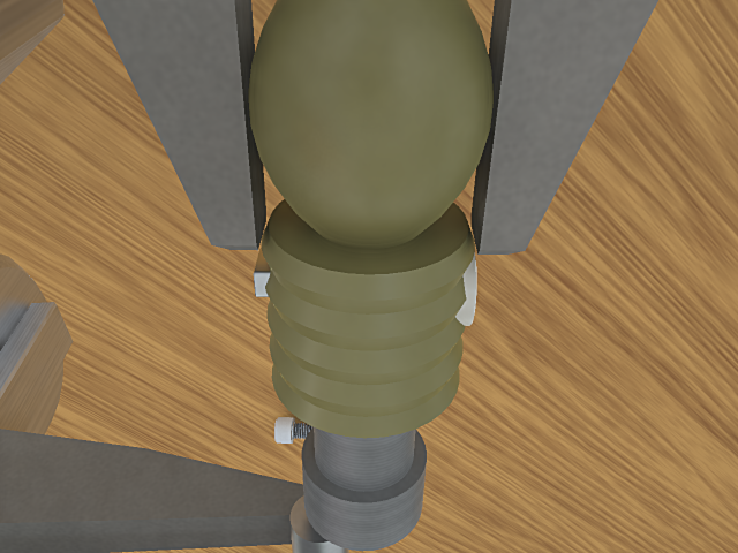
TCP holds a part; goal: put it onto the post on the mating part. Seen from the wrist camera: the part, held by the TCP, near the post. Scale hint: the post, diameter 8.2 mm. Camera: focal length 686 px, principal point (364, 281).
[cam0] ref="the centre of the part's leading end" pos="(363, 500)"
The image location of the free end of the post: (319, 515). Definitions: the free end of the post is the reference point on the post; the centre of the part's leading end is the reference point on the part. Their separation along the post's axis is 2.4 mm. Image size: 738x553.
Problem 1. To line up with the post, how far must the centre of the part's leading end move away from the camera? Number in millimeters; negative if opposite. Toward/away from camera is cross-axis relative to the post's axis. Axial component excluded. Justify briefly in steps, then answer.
Leading end at (363, 500), post at (319, 515)
Gap along the axis ≈ 2.4 mm
Pushed straight on, it lands at (362, 511)
Its miss has a component of 4.8 px away from the camera
Scale that way ≈ 6.3 px/mm
Offset = 4.8 / 6.3 = 0.8 mm
=> -0.8
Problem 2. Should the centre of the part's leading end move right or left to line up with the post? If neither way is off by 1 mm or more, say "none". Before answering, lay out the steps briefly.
Leading end at (363, 500), post at (319, 515)
Gap along the axis ≈ 2.4 mm
Pushed straight on, it lands at (362, 511)
Its miss has a component of 42.9 px right
Scale that way ≈ 7.26 px/mm
Offset = 42.9 / 7.26 = 5.9 mm
=> Left
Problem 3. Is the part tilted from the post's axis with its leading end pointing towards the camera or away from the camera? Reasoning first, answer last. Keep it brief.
If it were straight, the part would be seen about 36° from end-on
It's seen about 39° from end-on
Its rear end leans 39 - 36 = 3° away from the camera, so its leading end points towards the camera
=> Towards
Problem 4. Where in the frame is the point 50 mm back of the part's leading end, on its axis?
(369, 159)
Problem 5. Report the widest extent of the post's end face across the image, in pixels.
60 px
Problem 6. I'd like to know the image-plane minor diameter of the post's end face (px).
51 px
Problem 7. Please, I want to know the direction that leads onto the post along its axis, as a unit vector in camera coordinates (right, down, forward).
[-0.03, 0.80, 0.60]
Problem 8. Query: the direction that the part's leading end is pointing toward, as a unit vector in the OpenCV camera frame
[-0.01, 0.83, 0.55]
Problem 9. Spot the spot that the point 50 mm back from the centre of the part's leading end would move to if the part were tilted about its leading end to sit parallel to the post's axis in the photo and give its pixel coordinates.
(376, 171)
